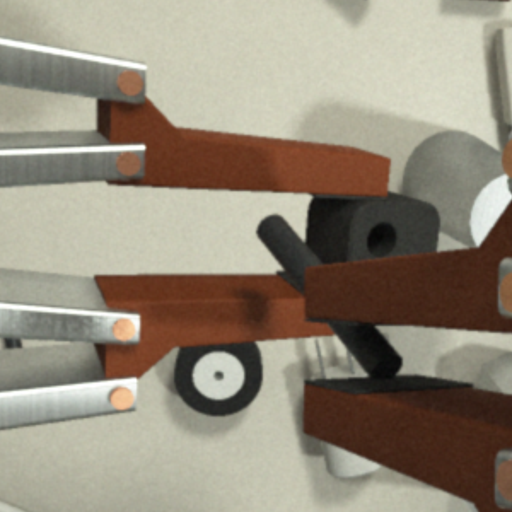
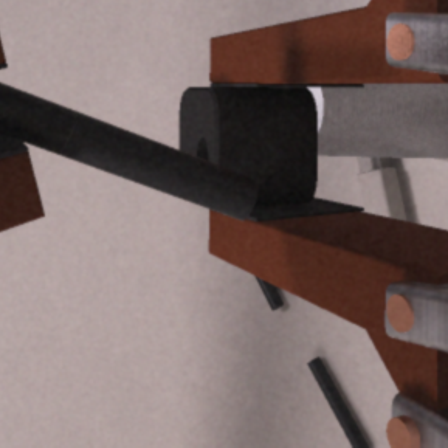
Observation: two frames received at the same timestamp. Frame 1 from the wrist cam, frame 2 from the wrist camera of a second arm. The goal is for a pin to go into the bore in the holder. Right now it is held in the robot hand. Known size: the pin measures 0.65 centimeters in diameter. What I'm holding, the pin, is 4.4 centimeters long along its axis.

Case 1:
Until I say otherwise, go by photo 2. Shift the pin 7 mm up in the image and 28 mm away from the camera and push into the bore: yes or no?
No. Swing the pin's tail end 22 degrees down in the image, pivoting on its tip. Then make that move, and slide it straight in.
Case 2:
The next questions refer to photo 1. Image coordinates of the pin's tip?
[270, 227]
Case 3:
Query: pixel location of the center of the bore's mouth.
[382, 240]
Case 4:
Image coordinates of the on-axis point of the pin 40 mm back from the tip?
[373, 352]
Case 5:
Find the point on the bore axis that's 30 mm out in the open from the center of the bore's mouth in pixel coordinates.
[468, 272]
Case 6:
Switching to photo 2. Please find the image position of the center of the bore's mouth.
[201, 158]
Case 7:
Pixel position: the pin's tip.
[248, 199]
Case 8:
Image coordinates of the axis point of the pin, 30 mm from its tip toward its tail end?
[55, 128]
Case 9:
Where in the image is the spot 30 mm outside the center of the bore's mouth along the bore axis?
[32, 163]
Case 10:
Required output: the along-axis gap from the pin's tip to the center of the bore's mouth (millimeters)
1 mm
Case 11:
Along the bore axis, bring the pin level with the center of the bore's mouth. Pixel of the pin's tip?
[257, 199]
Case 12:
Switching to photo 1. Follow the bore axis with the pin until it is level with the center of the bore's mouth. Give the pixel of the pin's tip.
[267, 226]
